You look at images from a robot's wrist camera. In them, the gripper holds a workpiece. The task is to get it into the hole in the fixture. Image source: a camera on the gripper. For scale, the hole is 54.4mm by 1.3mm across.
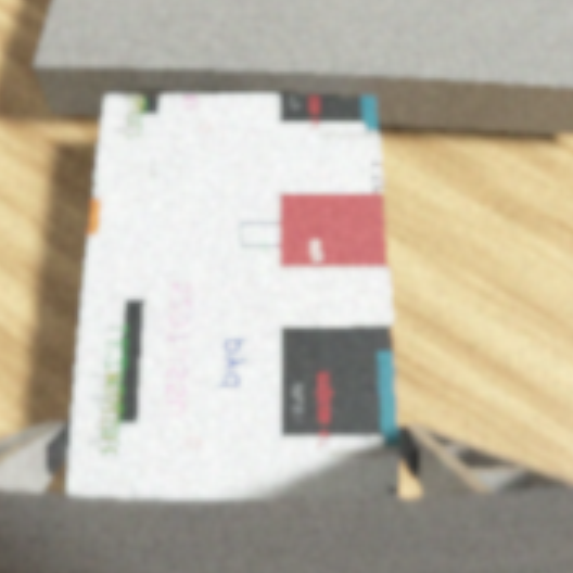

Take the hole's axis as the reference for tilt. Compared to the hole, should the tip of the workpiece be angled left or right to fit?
Right.
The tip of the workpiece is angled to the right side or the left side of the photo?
It is angled to the left side.
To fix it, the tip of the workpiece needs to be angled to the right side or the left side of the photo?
It needs to be angled to the right side.
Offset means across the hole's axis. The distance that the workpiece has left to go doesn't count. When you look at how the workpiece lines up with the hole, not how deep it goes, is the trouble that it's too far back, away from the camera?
No
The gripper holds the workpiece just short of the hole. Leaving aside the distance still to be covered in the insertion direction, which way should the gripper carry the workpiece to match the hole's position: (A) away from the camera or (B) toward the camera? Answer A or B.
A
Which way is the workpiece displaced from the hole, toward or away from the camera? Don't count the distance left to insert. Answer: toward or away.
toward
